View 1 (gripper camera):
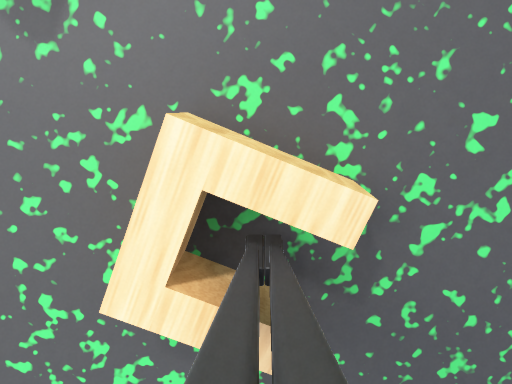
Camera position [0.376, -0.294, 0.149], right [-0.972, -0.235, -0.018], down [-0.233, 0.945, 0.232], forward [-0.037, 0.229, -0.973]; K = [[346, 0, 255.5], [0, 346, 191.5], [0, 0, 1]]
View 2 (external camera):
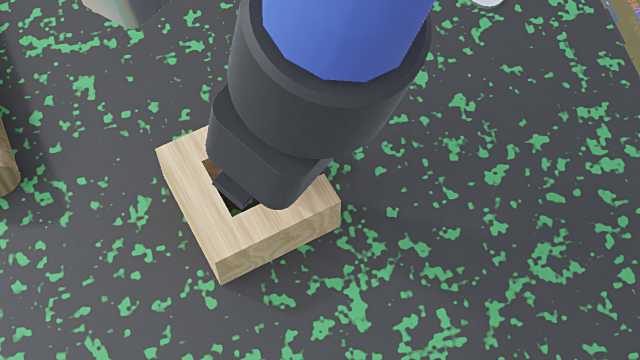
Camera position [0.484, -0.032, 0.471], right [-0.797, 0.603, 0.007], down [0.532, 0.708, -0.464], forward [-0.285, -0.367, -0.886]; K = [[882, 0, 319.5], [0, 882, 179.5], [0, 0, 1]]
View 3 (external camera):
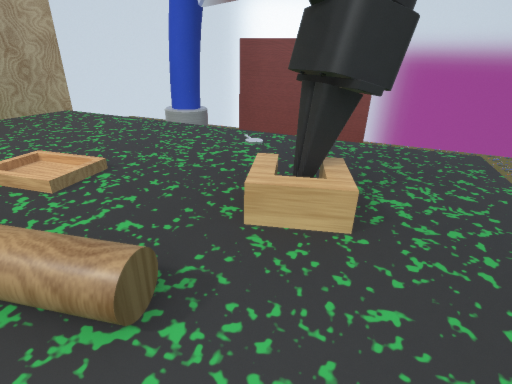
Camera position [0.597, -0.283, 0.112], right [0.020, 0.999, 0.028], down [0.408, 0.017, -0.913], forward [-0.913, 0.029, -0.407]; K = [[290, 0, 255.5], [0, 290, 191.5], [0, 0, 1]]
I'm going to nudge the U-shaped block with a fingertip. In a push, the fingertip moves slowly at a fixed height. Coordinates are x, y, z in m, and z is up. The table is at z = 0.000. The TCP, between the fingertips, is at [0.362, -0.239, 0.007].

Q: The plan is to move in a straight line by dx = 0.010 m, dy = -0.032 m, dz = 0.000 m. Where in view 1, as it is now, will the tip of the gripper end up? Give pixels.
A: [257, 168]

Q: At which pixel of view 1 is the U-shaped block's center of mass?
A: [222, 236]

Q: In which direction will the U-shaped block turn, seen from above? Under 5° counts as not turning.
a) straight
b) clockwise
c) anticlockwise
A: c

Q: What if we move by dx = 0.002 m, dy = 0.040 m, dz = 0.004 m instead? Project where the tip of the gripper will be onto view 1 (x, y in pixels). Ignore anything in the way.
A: [239, 326]

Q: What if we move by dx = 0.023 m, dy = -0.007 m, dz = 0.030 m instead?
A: [205, 242]

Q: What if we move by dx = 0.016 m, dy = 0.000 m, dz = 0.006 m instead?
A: [227, 239]

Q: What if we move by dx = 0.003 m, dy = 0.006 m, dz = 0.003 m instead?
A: [254, 256]
